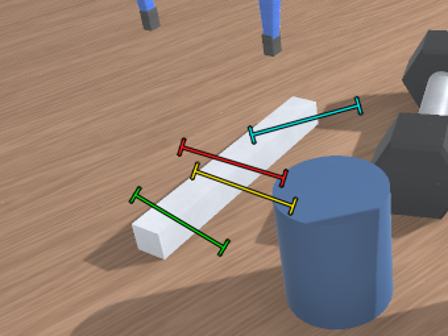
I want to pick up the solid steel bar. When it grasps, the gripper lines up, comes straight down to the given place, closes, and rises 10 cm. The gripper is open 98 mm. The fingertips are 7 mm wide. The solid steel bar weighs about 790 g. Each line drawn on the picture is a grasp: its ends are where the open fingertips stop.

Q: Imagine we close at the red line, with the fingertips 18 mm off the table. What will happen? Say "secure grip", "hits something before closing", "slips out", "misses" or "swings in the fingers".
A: secure grip
